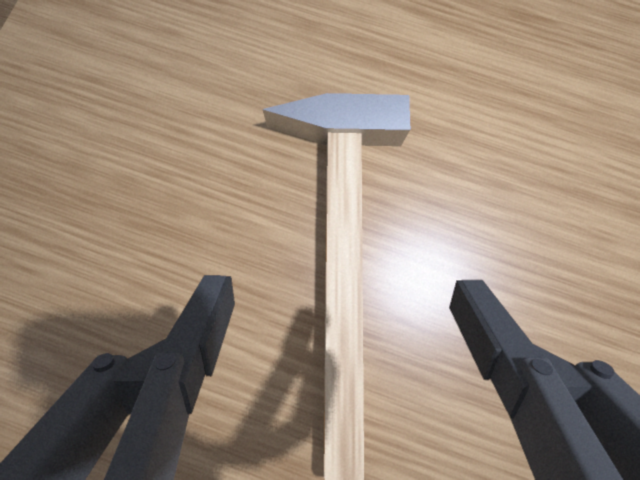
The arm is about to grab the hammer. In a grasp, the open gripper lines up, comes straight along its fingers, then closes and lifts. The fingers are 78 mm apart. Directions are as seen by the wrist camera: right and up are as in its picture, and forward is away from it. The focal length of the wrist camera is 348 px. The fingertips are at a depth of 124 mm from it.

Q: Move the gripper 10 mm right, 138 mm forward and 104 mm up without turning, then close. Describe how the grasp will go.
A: A finger hits the hammer on the way in.
